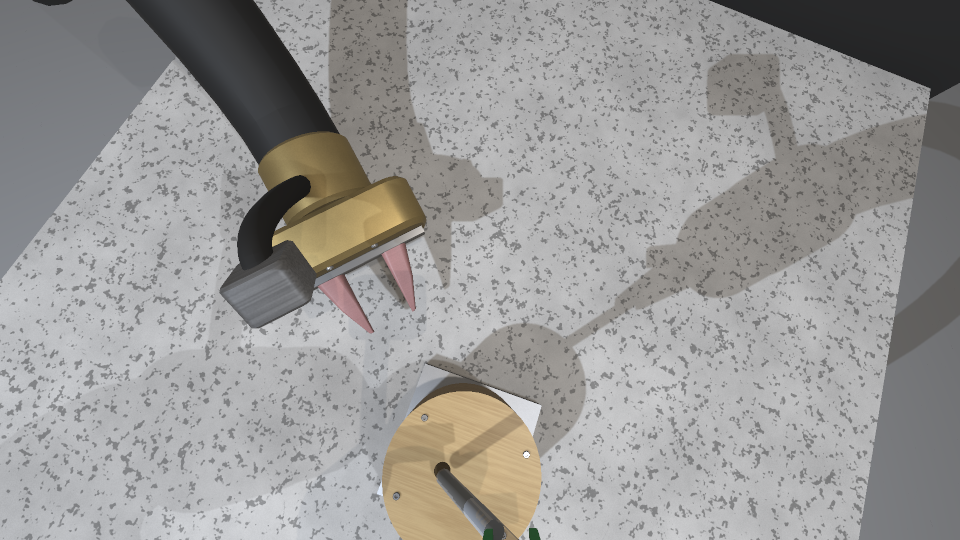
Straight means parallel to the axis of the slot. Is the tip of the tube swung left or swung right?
It's swung left.
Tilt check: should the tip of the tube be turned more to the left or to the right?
right
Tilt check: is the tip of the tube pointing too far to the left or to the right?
left
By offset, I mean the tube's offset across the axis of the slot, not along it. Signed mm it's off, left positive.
-1.0 mm
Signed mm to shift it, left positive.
1.0 mm
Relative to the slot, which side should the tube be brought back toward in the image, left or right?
Left
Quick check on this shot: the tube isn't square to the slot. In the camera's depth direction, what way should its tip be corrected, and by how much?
Toward the camera, 3.5°
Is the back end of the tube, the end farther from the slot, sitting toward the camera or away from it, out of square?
Toward the camera
